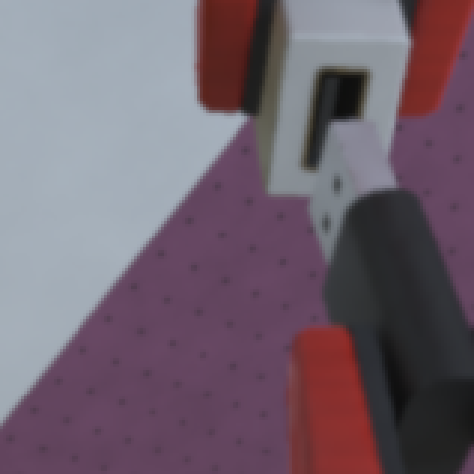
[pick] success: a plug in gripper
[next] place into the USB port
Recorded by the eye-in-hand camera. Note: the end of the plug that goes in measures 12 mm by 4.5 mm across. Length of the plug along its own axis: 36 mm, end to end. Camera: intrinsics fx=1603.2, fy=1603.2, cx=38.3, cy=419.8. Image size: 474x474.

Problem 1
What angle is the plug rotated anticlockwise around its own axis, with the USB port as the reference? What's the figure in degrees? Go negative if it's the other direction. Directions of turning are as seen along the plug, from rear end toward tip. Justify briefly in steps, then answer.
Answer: Across its tip, its midline runs from x=318, y=165 to x=360, y=163
Matched to the USB port, that would run from x=318, y=165 to x=361, y=163
So it's rolled about 2° clockwise
=> -2

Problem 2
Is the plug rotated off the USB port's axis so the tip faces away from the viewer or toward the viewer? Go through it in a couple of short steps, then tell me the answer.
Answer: Tip at x=339, y=164
30 mm back along its center line: x=418, y=388
If it were straight, that would be at x=380, y=360
The difference has a component of 39.7 px away from the viewer
At about 7.98 px/mm, that's 39.7 / 7.98 = 5.0 mm
Its rear end leans asin(5.0 / 30) = 10° that way, so its tip points toward the viewer
=> Toward

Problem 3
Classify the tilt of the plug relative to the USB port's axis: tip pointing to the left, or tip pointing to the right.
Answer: Left

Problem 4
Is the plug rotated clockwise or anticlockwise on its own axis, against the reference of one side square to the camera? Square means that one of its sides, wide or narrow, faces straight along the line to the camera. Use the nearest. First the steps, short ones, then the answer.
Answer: Across its tip, its midline runs from x=318, y=165 to x=360, y=163
Square to the camera, that would run from x=318, y=172 to x=360, y=156
So it's rolled about 25° clockwise
=> Clockwise

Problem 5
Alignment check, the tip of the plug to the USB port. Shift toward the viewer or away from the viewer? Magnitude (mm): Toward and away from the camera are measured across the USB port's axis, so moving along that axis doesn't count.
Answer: Away, 1.5 mm

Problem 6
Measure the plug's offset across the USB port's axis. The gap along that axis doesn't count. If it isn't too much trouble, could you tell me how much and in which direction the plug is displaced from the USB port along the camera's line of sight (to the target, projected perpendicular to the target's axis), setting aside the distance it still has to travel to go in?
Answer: 1.5 mm toward the camera
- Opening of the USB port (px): x=334, y=120
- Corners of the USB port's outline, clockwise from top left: x=320, y=70, x=366, y=71, x=348, y=168, x=304, y=167
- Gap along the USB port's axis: 10.0 mm
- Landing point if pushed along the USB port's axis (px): x=328, y=110
